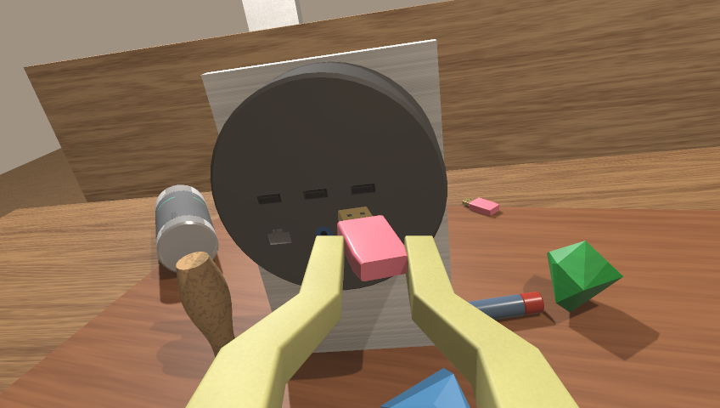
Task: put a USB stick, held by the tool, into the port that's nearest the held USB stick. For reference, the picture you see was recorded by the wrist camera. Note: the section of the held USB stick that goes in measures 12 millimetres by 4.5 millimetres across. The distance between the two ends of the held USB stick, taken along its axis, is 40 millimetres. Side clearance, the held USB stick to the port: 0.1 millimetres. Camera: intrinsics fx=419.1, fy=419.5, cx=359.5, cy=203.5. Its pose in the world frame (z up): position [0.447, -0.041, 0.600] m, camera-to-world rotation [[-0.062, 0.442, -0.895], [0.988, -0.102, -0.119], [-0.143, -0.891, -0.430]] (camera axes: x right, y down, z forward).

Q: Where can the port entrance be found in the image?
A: (362, 189)
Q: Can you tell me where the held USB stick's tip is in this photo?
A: (352, 213)
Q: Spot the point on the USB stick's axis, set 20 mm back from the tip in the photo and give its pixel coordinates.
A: (366, 237)
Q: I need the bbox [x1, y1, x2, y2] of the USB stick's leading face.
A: [337, 206, 366, 220]
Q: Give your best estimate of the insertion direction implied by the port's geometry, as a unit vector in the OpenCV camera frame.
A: [0.06, -0.44, 0.90]
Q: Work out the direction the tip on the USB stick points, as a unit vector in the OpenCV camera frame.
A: [-0.28, -0.43, 0.86]
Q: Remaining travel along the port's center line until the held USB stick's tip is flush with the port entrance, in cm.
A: 4.0 cm
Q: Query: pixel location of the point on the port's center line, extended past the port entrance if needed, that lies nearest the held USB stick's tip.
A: (357, 229)
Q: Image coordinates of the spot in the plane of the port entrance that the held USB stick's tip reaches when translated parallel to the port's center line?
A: (358, 175)
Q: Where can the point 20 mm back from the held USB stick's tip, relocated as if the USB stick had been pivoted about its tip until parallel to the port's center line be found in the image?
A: (348, 238)
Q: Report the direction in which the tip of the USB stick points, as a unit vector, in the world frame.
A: [-0.94, -0.33, 0.05]
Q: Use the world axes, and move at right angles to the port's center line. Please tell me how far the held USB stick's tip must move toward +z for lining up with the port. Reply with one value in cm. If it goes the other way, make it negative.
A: -0.8
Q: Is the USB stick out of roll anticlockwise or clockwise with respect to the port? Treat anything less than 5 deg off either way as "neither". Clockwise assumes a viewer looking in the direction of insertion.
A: clockwise
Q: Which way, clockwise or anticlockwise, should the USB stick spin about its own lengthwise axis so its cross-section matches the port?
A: anticlockwise
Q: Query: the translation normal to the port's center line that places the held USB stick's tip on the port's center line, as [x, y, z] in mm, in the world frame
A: [0.0, 1.0, -7.6]
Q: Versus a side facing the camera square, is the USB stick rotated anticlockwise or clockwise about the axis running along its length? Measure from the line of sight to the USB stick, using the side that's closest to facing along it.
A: clockwise
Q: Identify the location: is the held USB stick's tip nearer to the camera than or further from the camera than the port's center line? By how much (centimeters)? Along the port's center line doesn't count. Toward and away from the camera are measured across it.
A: 0.7 cm nearer
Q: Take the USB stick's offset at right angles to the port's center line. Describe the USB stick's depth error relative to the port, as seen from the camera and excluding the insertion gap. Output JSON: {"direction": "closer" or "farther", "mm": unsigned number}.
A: {"direction": "closer", "mm": 7}
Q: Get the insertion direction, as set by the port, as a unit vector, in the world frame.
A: [-1.00, 0.00, 0.00]
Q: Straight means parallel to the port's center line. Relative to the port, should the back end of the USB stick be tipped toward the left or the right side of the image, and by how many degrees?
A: Toward the left side, 19 degrees
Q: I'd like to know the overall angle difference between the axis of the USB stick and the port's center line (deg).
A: 20
